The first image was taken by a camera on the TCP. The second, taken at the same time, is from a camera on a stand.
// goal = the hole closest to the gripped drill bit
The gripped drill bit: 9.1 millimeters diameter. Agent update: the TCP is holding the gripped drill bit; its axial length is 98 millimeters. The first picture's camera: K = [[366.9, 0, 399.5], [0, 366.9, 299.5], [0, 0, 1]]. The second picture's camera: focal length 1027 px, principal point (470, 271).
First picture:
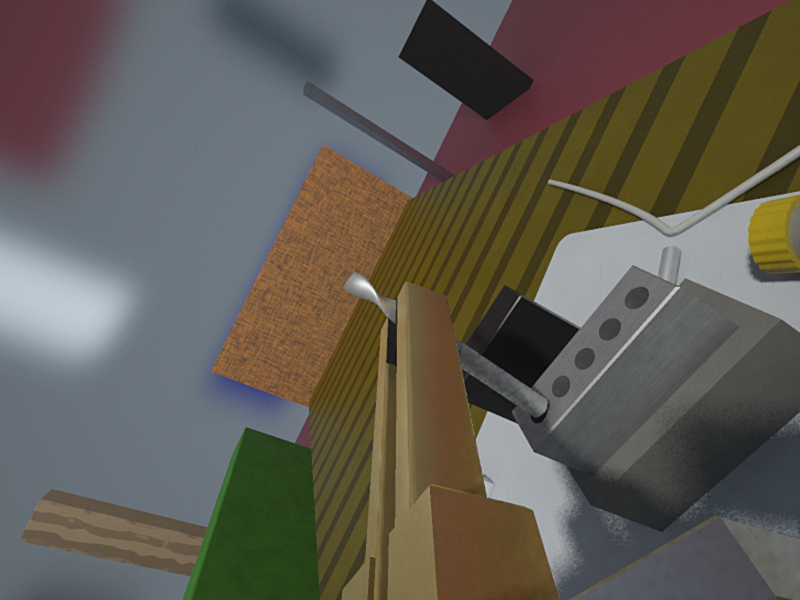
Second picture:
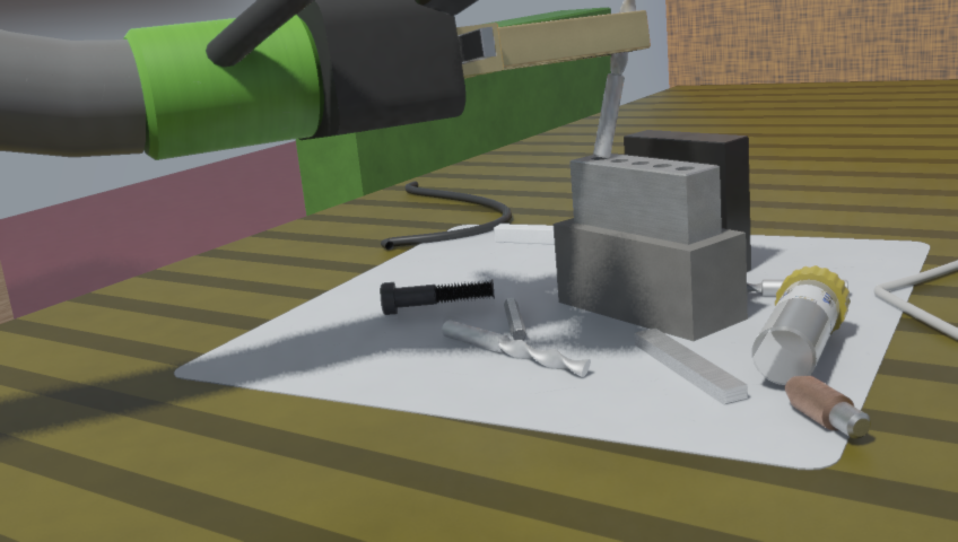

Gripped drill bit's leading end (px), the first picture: (541, 408)
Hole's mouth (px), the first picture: (538, 412)
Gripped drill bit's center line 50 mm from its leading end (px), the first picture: (443, 343)
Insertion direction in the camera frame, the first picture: [0.86, 0.43, 0.28]
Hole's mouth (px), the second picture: (599, 158)
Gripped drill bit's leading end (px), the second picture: (601, 156)
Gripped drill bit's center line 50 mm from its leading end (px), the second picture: (618, 62)
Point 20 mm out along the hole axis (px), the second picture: (597, 121)
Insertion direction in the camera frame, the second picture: [0.10, 0.96, 0.28]
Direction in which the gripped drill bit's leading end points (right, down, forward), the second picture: [-0.16, 0.98, 0.14]
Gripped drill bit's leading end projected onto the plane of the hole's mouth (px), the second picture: (601, 159)
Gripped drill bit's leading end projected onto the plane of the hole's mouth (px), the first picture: (543, 409)

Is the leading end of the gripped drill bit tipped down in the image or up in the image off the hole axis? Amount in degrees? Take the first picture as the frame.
Down, 9°

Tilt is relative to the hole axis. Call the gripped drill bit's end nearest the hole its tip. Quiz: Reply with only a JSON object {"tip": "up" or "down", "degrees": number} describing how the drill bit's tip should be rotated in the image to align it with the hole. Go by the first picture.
{"tip": "up", "degrees": 9}

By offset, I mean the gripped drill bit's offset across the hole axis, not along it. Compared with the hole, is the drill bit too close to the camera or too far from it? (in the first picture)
Too close

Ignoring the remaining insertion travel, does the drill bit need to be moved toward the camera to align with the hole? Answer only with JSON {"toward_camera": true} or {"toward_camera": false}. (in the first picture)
{"toward_camera": false}

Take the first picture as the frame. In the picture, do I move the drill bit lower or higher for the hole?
Move it lower in the picture.

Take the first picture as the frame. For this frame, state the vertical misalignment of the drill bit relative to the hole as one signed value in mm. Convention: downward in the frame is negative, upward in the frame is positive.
+1.9 mm

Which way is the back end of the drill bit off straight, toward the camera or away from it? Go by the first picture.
Away from the camera, by 14°.

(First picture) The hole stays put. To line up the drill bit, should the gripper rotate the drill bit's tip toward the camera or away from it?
Rotate the tip 14° away from the camera.
